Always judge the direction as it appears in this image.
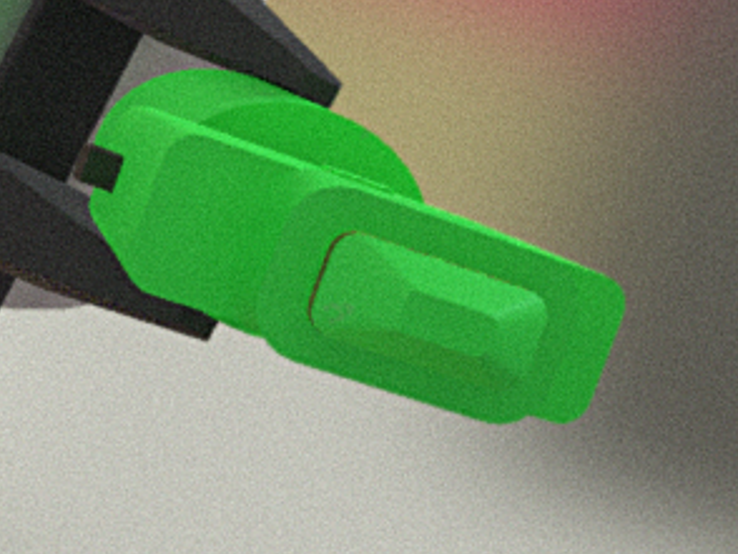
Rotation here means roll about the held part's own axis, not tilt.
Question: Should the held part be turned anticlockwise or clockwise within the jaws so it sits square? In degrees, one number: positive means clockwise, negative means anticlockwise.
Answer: +8
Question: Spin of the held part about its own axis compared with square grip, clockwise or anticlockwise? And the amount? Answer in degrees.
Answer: 8° anticlockwise
